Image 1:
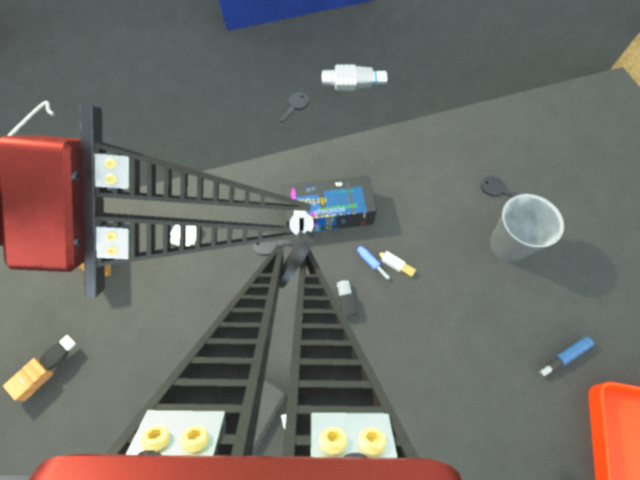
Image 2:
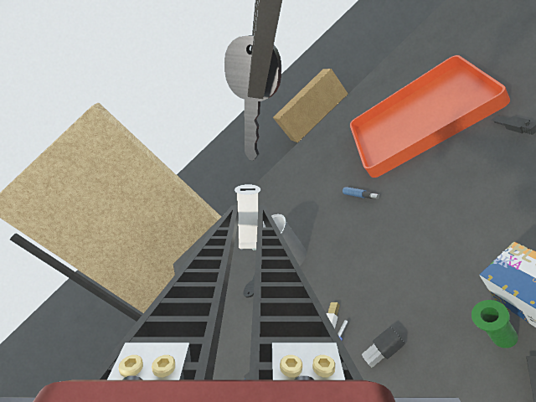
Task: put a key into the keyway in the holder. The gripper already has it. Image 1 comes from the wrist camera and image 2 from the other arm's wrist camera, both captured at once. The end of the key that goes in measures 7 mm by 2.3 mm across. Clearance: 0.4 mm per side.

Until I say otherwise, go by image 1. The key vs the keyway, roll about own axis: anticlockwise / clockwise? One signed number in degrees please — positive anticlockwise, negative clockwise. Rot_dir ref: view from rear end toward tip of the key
-32
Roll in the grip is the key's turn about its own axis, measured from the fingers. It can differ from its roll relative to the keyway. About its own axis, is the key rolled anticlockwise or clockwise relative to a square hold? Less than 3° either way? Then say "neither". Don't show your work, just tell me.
Clockwise
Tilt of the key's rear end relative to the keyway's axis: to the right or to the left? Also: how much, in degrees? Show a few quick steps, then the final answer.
Tip at (298,235)
50 mm back along its center line: (293,265)
If it were straight, that would be at (303,264)
The difference has a component of 10.1 px to the left
At about 2.48 px/mm, that's 10.1 / 2.48 = 4.1 mm
Its rear end leans asin(4.1 / 50) = 5° that way, so its tip points to the right
So: 5° left
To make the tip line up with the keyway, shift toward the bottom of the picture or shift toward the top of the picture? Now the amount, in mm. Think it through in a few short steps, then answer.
Tip at (298,235), keyway at (301,224)
Gap along the axis ≈ 16.6 mm
Pushed straight in, it lands at (297,228)
Its miss has a component of 4.3 px toward the bottom of the picture
Scale that way ≈ 1.76 px/mm
Offset = 4.3 / 1.76 = 2.4 mm
So: 2.4 mm up
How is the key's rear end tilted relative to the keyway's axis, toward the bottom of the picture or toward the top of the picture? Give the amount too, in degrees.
0°
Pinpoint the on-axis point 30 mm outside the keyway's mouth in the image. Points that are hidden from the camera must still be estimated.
(304,236)
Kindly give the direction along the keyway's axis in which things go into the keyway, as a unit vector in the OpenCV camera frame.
[-0.09, -0.23, 0.97]
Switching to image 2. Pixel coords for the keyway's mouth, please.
(247,189)
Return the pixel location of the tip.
(252,159)
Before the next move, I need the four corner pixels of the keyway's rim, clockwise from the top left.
(239,188), (255,188), (255,190), (240,190)
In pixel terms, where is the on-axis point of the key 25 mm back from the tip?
(252,107)
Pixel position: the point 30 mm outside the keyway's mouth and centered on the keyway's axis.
(246,130)
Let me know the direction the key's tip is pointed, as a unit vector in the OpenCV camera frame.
[-0.02, 0.87, 0.48]
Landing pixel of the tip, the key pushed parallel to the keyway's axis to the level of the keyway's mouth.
(252,191)
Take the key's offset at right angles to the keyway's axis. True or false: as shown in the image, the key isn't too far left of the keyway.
True
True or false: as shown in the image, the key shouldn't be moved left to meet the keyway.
False
